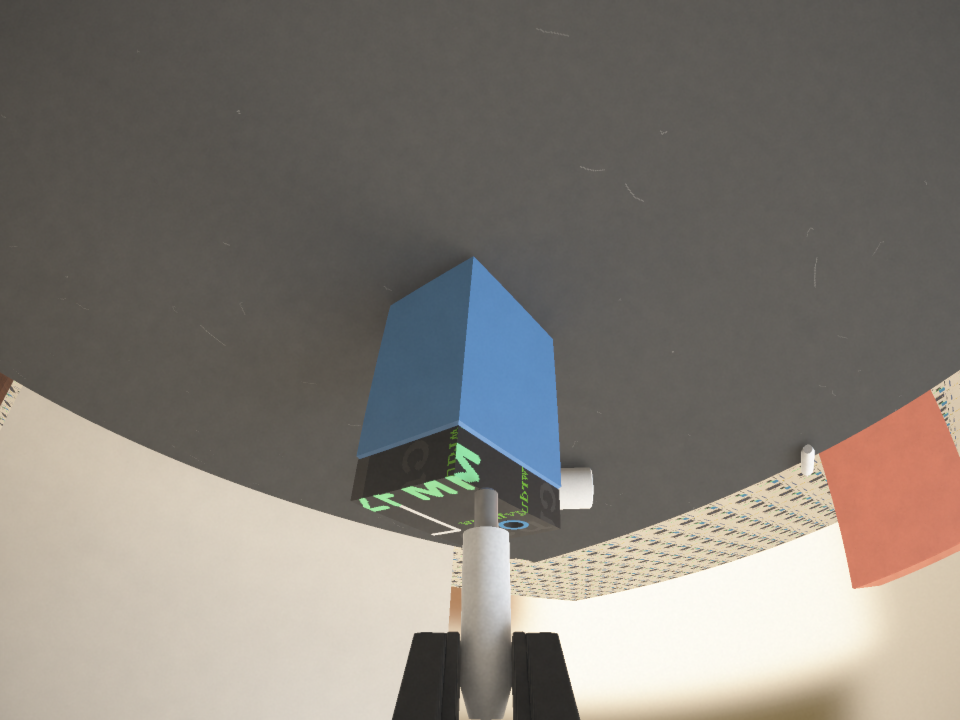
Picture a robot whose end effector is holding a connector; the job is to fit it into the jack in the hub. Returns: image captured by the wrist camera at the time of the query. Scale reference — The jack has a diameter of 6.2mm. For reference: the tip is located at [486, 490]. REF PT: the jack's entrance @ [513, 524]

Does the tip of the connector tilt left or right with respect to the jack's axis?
left
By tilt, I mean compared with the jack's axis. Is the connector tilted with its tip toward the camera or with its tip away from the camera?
It's tilted 4° with its tip away from the camera.
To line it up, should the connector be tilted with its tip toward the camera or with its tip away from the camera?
Tilt it 4° with its tip toward the camera.
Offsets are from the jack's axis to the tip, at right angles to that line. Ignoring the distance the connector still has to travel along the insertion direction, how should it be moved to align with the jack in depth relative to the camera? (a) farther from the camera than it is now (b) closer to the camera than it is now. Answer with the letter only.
a
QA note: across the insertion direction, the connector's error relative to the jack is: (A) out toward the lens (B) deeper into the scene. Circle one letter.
A
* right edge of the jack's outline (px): [523, 524]
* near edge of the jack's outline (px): [513, 521]
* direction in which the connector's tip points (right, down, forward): [0.00, -0.74, 0.67]
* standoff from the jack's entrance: 1.8 mm
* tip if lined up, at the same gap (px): [513, 530]
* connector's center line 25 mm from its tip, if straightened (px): [481, 596]
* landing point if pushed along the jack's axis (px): [486, 484]
